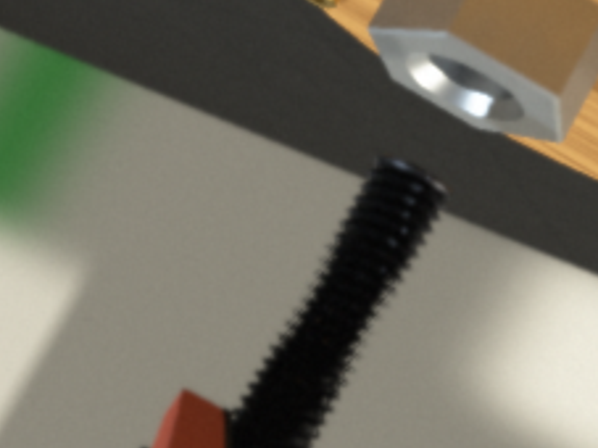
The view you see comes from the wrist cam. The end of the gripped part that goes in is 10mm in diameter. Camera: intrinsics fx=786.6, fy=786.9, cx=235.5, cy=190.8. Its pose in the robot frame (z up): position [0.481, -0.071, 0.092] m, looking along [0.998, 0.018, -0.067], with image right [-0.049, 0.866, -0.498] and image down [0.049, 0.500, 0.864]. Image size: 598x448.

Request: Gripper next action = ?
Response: It's lined up and straight, so push it straight in.
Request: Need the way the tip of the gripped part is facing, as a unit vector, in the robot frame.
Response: [0.00, 0.00, -1.00]
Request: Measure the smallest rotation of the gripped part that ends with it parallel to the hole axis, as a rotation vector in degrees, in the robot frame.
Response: [0, 0, 0]
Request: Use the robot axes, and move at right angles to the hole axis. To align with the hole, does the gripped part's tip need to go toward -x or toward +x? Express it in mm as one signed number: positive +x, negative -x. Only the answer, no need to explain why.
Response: 0.0
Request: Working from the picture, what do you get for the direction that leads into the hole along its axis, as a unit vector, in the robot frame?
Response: [0.00, 0.00, -1.00]
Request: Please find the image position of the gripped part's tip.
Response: [415, 174]
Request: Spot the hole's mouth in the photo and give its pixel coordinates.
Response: [463, 88]
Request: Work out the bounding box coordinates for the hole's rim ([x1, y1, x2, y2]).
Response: [420, 62, 508, 113]
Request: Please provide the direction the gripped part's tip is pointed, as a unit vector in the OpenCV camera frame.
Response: [0.50, -0.86, 0.07]
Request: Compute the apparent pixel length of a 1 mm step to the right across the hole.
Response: 9.0
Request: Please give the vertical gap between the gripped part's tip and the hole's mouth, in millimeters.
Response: 11.3 mm
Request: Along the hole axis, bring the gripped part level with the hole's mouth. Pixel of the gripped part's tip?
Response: [463, 88]
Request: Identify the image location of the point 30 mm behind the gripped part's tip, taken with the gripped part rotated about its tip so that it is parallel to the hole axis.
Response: [283, 409]
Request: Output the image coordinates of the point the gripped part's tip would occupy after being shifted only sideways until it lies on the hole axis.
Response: [415, 174]
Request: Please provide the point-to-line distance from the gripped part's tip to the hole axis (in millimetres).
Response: 0.0 mm
